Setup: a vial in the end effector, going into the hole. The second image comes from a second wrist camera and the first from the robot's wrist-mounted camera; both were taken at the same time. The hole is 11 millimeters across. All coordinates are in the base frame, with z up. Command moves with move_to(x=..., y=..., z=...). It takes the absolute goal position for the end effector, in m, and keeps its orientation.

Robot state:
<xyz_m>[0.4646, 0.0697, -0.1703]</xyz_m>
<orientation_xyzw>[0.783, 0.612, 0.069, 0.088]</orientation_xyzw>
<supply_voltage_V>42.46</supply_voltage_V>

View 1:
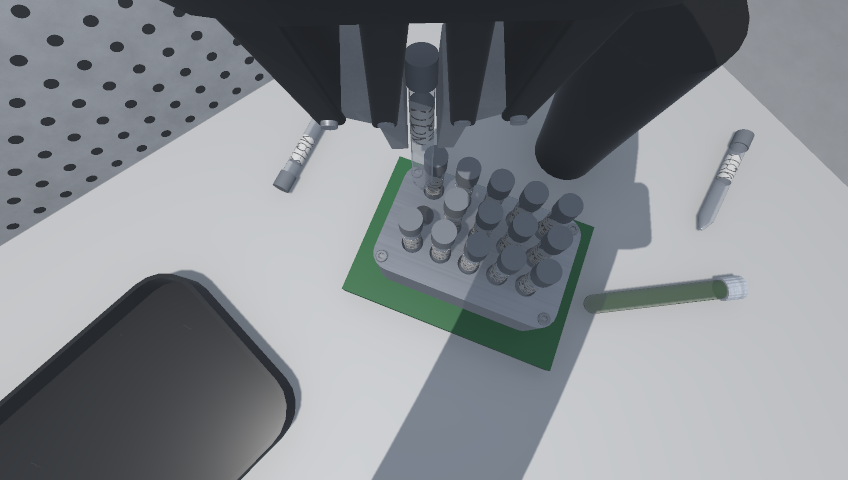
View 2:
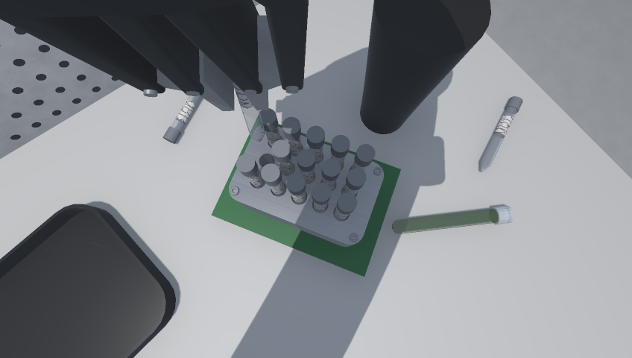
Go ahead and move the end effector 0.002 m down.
move_to(x=0.4646, y=0.0697, z=-0.1723)
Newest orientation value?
[0.783, 0.612, 0.069, 0.088]
